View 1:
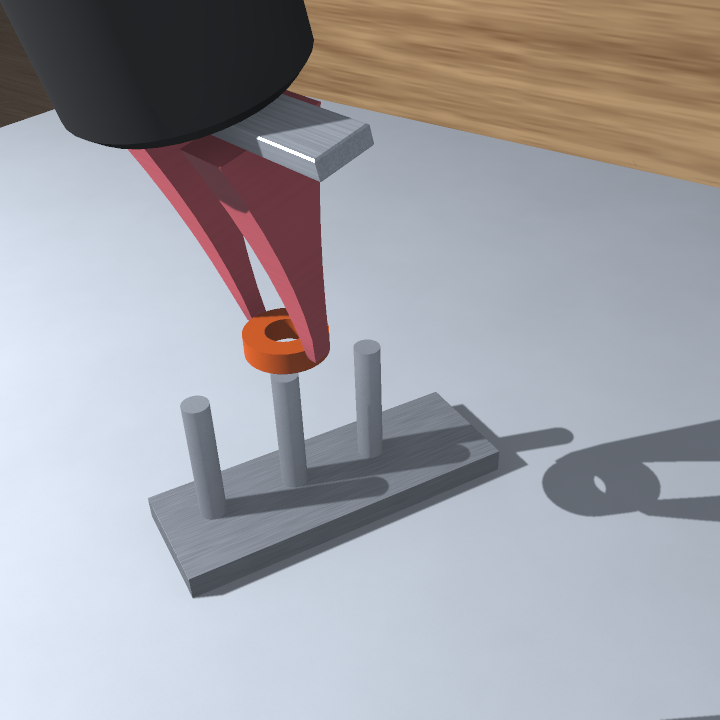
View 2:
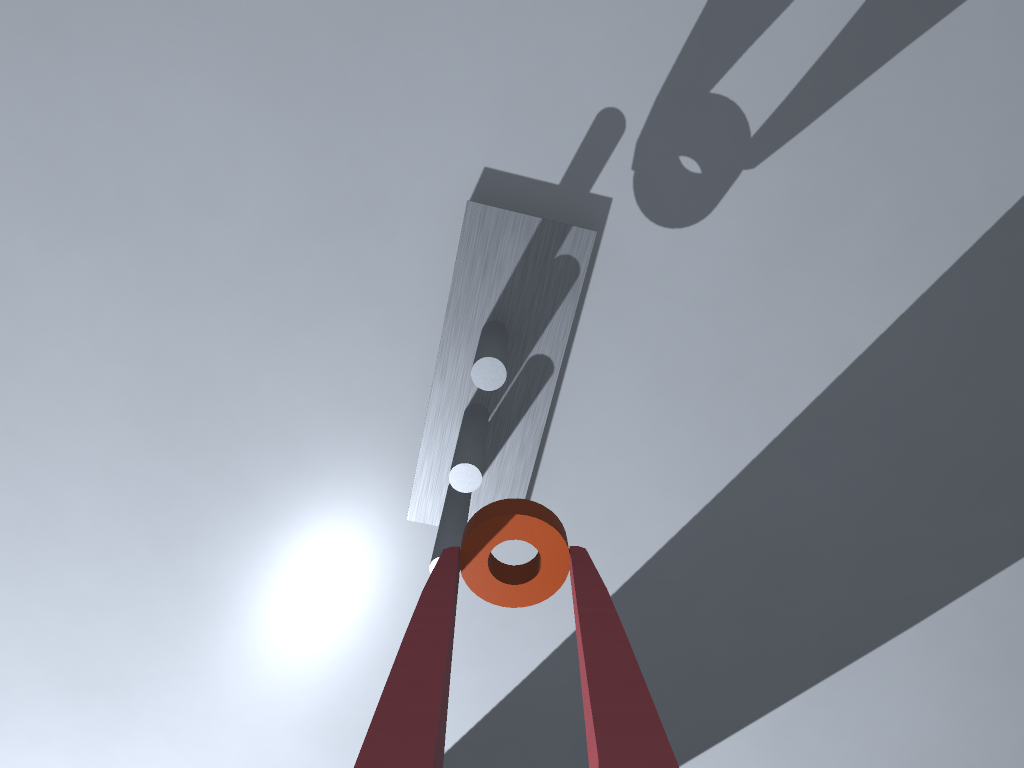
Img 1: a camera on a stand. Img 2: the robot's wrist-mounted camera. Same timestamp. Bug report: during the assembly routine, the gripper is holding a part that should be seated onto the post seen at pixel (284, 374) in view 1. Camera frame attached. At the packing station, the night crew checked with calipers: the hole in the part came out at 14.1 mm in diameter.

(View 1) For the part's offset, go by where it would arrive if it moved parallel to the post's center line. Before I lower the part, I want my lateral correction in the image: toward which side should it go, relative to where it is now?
The left.
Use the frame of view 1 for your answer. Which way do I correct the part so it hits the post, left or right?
left
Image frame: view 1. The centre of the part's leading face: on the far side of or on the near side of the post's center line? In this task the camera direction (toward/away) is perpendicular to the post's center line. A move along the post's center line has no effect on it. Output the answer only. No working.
near side
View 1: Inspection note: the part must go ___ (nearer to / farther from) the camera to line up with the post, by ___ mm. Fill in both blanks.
Farther from, 17.2 mm
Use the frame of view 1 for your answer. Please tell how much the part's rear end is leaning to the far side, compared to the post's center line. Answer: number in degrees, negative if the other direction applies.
0.0
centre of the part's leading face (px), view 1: (287, 350)
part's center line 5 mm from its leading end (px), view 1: (286, 337)
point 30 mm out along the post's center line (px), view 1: (277, 304)
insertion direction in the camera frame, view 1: [0.03, 0.82, 0.57]
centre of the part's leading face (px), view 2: (514, 543)
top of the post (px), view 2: (465, 478)
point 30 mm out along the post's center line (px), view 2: (455, 535)
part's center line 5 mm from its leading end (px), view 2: (514, 555)
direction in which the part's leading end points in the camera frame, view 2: [0.00, -0.31, 0.95]
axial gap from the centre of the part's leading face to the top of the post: 22.1 mm
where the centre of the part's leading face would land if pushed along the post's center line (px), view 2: (514, 501)
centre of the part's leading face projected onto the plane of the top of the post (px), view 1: (292, 401)
